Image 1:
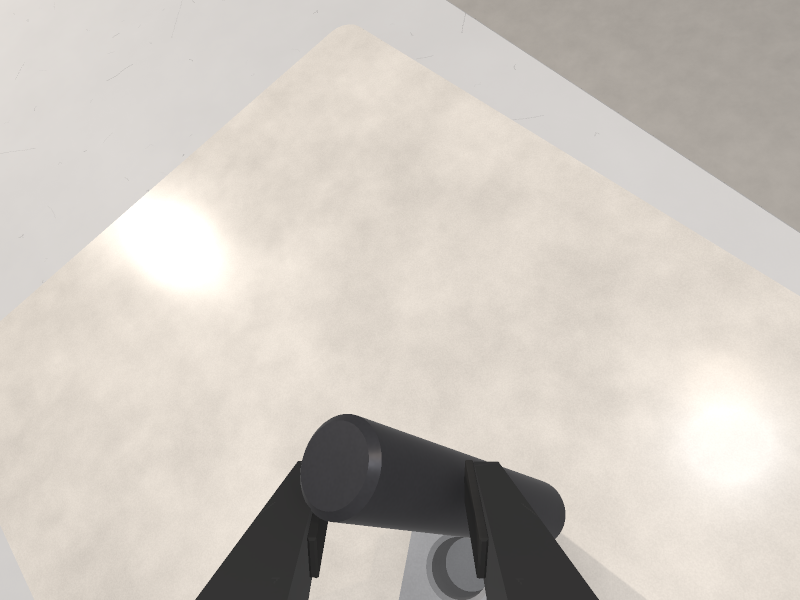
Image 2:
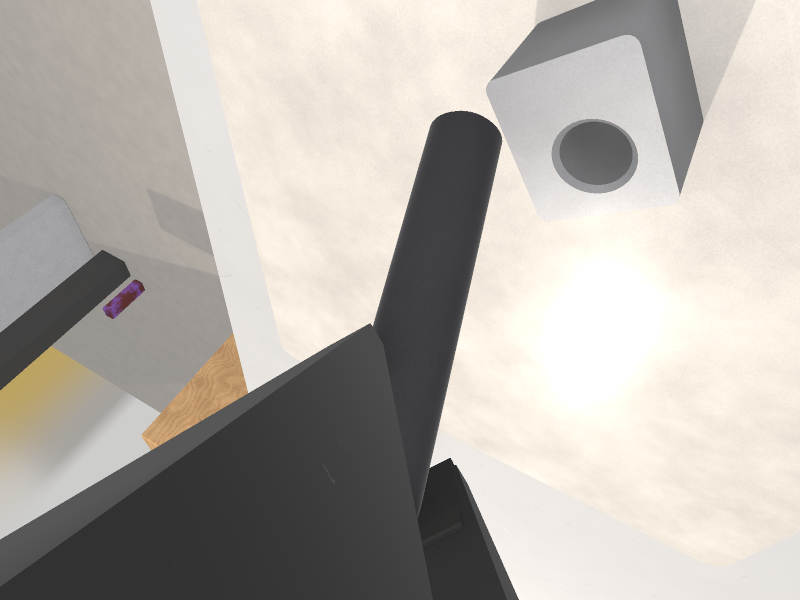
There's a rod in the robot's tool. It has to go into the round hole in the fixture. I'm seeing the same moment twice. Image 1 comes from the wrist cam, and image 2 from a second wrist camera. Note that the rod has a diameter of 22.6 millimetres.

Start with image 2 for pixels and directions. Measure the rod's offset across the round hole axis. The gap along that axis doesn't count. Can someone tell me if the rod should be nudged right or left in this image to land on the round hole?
It should be nudged right.
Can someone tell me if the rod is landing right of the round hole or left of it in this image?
It's landing left of it.
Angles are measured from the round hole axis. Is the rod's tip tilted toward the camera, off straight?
Yes.
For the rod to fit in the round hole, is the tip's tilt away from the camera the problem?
No
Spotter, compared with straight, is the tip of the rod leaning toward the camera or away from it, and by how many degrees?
Toward the camera, 13°
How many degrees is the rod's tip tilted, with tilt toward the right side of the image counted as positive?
-17°
